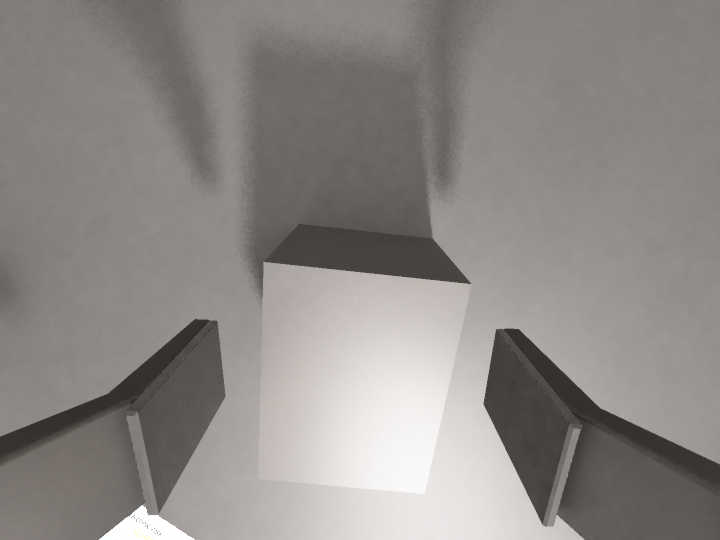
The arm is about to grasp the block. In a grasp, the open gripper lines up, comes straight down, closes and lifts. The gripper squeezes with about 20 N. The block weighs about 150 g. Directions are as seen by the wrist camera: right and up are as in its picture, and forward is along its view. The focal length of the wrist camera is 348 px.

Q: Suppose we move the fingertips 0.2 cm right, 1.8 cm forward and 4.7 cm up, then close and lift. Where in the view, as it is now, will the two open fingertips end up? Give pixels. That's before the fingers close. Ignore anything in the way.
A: (250, 198) and (474, 205)

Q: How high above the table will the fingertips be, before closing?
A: 1.4 cm

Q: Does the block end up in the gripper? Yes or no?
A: No

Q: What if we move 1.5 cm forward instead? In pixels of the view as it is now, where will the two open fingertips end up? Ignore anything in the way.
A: (241, 348) and (470, 355)
